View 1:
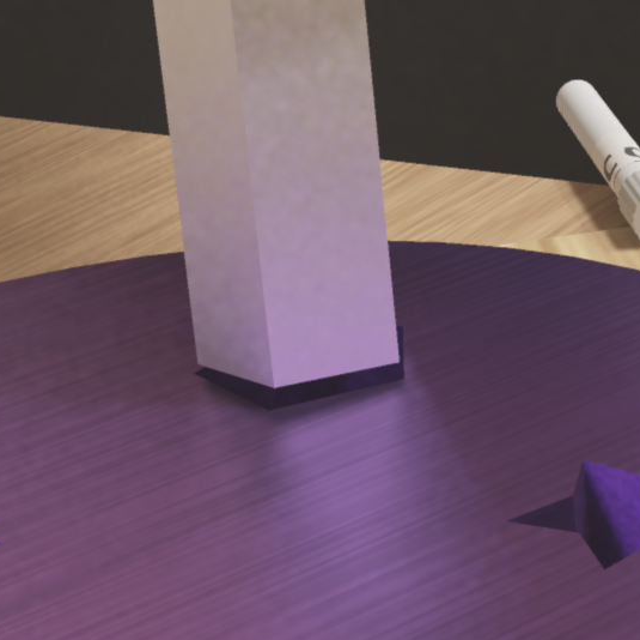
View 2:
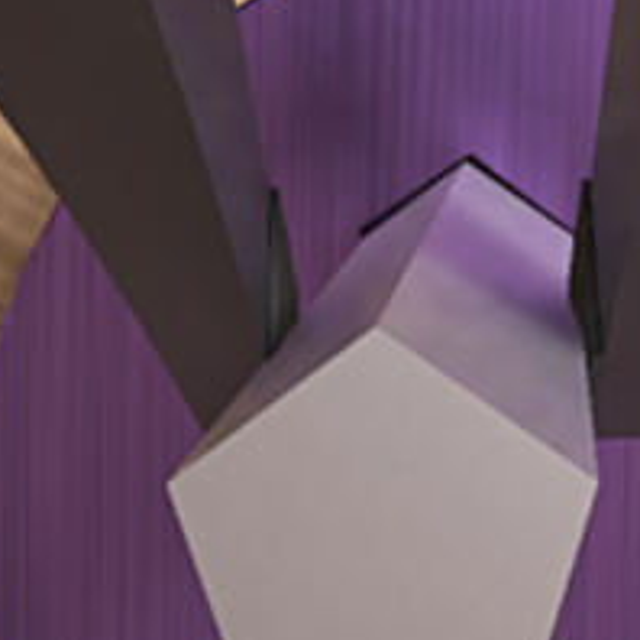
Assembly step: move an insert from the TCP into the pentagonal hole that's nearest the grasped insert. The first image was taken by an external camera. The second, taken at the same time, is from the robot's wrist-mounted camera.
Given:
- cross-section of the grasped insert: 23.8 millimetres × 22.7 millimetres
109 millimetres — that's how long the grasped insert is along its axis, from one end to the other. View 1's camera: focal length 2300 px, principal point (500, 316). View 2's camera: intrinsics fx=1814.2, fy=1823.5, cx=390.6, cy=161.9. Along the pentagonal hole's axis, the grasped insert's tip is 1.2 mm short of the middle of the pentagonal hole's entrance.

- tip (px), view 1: (307, 352)
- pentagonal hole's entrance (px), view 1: (309, 361)
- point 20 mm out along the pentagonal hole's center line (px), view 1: (287, 196)
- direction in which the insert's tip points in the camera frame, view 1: [0.08, 0.96, 0.28]
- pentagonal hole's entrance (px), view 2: (466, 267)
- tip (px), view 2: (468, 271)
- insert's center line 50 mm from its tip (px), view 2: (443, 352)
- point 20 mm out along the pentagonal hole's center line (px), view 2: (471, 307)
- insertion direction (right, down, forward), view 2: [0.02, -0.15, 0.99]
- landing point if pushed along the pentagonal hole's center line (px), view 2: (467, 269)
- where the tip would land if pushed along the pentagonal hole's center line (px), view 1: (308, 362)

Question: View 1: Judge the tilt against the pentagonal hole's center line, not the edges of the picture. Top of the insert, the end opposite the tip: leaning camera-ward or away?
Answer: Away

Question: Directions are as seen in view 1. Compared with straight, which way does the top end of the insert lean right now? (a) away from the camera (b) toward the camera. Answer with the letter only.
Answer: a

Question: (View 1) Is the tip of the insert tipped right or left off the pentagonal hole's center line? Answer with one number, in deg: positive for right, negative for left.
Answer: -1

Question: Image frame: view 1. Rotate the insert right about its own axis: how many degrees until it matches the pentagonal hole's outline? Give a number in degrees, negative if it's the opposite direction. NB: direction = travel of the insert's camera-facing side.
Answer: -3
